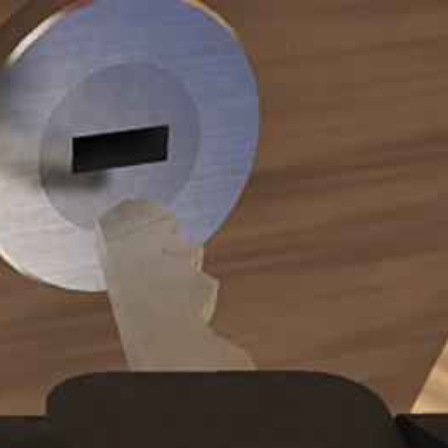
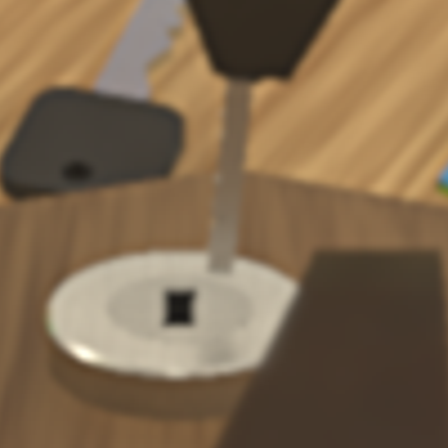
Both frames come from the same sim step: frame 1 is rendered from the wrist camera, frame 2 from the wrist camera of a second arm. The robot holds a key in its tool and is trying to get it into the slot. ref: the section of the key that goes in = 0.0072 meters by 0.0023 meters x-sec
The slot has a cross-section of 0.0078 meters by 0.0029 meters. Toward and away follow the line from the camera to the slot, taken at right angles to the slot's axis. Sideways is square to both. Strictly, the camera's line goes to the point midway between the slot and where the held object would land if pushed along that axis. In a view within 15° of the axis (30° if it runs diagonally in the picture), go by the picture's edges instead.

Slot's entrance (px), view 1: [120, 149]
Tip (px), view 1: [139, 213]
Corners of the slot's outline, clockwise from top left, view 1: [72, 137], [169, 124], [167, 160], [71, 174]
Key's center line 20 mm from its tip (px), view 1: [184, 346]
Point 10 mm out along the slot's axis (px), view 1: [176, 192]
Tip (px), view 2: [220, 266]
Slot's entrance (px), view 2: [179, 308]
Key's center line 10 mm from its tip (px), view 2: [229, 179]
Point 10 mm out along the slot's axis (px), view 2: [179, 206]
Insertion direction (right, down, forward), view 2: [-0.04, 0.87, 0.48]
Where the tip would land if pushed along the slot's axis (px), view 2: [219, 309]
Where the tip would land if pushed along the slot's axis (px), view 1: [116, 194]

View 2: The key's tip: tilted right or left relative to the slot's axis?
Left

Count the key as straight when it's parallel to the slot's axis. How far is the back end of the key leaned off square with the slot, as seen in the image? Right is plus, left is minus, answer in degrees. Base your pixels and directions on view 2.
4°

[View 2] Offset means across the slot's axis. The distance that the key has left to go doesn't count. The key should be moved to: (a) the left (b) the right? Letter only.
a

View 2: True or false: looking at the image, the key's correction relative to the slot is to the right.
False

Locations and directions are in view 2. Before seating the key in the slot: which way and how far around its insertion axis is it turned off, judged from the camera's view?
clockwise 2°

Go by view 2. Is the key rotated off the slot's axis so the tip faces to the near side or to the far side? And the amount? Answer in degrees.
15 degrees to the far side

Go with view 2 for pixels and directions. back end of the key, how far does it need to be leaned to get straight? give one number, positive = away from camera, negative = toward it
+15°

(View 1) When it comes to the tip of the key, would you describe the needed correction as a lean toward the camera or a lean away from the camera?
Toward
